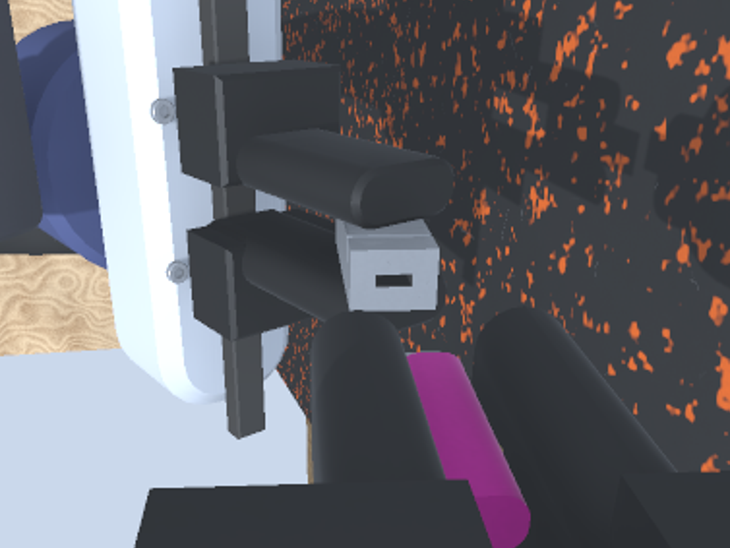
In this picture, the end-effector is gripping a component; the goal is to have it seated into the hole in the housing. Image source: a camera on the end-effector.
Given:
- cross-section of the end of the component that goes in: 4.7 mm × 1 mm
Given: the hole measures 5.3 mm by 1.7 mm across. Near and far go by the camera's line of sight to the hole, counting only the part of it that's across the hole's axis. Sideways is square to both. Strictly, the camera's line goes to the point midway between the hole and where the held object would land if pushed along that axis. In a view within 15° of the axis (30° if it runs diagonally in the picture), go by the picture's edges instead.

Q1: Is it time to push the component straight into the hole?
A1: Yes. It's lined up and straight, so slide it straight in.
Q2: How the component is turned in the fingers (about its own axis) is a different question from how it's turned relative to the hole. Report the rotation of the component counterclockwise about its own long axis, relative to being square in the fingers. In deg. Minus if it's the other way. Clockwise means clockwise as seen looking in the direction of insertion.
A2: 0
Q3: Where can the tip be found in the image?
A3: [421, 355]
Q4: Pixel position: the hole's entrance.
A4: [394, 280]
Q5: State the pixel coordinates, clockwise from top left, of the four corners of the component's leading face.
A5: [402, 352], [440, 351], [440, 358], [402, 359]
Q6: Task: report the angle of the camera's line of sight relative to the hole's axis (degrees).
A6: 21°
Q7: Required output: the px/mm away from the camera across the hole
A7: 6.1
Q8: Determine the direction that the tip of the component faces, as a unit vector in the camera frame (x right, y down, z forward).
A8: [-0.05, -0.46, 0.89]
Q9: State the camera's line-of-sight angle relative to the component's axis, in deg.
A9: 27°
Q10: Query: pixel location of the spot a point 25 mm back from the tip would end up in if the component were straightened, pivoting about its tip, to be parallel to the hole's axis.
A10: [463, 469]
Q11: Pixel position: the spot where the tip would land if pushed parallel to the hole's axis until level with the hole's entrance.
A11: [394, 279]
